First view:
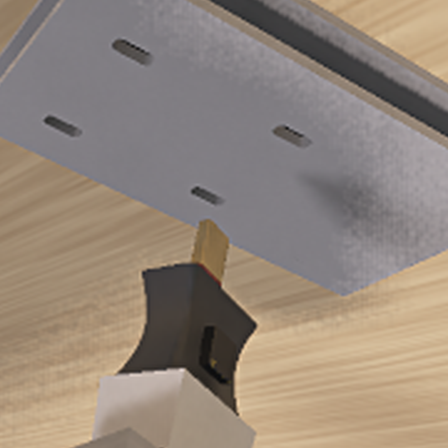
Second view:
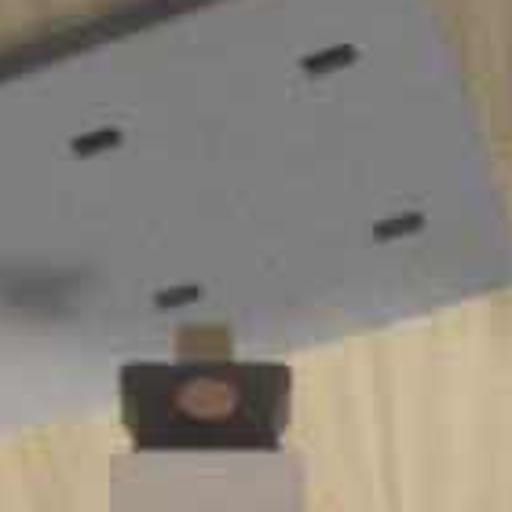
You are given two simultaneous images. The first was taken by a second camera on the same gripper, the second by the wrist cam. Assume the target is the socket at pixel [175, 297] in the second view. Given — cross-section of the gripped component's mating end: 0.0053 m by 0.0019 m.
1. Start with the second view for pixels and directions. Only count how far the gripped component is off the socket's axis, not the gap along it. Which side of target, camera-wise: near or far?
Near.
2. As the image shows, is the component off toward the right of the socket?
Yes
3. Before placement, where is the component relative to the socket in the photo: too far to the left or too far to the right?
It's too far to the right.
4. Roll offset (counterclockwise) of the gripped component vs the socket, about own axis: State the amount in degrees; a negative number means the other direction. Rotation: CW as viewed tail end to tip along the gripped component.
-23
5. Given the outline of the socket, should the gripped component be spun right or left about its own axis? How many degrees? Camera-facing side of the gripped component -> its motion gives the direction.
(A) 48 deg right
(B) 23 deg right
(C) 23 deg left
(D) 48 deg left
C
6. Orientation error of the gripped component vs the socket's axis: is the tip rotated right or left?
Left
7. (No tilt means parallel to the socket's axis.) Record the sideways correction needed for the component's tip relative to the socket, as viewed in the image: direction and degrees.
Right, 4°
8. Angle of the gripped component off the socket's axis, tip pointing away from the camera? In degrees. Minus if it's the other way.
+1
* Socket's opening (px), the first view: (292, 136)
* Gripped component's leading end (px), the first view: (214, 231)
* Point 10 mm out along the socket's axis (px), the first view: (287, 197)
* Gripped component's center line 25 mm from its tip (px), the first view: (176, 420)
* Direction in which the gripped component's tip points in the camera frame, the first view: [0.22, -0.74, 0.64]
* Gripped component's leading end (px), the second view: (204, 330)
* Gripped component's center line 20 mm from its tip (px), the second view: (206, 474)
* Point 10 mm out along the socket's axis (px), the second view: (167, 353)
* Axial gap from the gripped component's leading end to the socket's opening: 16 mm
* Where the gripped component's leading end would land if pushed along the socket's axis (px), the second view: (215, 240)
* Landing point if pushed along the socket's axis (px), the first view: (227, 132)
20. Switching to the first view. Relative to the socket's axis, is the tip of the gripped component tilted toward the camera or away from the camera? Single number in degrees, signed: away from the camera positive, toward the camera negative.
+3
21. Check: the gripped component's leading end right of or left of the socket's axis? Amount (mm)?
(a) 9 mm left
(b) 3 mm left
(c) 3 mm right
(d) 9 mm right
a
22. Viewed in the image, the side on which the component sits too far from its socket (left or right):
Left
